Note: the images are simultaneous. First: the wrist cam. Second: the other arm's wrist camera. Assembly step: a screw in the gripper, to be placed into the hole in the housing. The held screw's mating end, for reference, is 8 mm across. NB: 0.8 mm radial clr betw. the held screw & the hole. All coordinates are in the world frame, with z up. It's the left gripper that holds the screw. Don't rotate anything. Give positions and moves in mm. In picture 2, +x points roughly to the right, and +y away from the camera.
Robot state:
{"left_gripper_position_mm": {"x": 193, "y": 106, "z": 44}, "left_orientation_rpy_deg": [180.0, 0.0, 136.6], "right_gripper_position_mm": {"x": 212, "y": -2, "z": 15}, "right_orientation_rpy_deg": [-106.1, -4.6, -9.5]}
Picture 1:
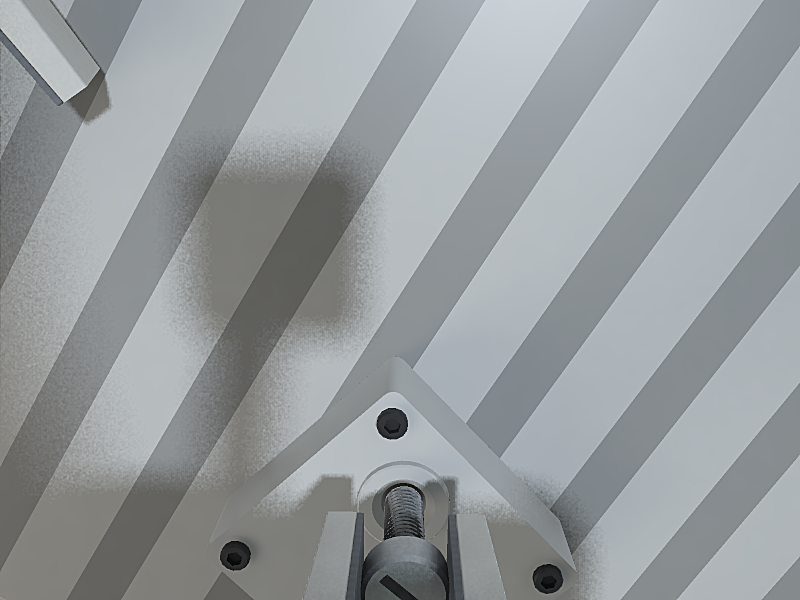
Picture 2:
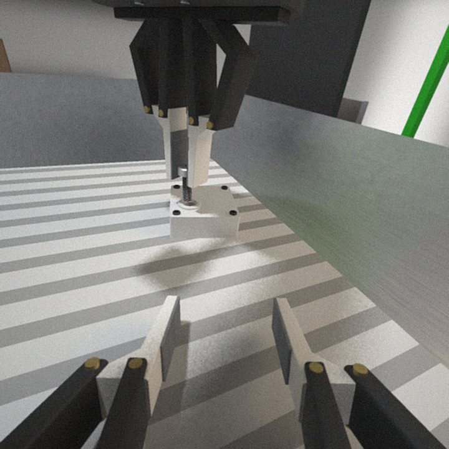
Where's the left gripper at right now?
{"x": 193, "y": 106, "z": 44}
